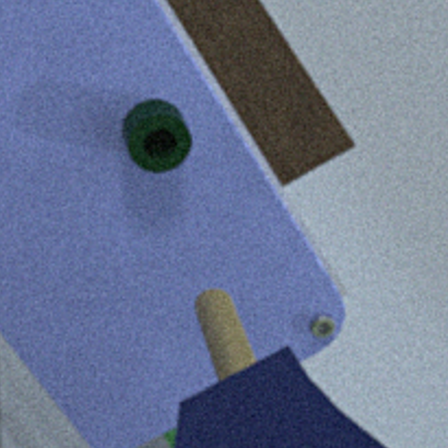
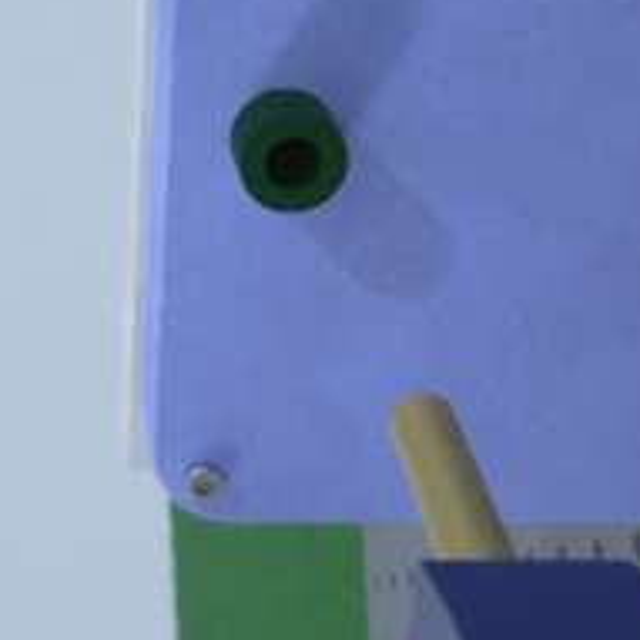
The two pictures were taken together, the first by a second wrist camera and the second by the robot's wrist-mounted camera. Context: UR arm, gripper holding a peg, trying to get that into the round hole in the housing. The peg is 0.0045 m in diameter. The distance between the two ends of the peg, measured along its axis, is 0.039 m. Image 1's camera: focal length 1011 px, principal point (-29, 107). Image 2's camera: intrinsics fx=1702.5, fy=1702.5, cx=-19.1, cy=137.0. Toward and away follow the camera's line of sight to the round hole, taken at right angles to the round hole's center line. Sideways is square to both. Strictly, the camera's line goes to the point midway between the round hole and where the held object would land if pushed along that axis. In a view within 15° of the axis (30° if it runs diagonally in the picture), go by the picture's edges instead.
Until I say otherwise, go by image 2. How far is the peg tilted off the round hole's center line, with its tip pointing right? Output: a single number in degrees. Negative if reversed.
1

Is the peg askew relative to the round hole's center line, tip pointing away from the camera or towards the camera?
Towards
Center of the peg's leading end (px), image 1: (212, 304)
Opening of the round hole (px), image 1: (159, 144)
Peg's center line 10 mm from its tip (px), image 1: (230, 353)
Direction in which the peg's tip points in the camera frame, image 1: [0.03, -0.34, 0.94]
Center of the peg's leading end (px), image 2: (420, 418)
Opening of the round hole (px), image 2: (294, 163)
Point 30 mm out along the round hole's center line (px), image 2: (361, 321)
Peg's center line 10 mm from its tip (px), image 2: (458, 510)
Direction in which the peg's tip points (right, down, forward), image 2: [0.00, -0.43, 0.90]
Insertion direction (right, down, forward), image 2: [0.00, -0.38, 0.92]
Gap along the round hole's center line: 43 mm
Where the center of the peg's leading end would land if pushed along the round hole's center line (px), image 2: (308, 166)
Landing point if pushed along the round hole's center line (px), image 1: (151, 147)
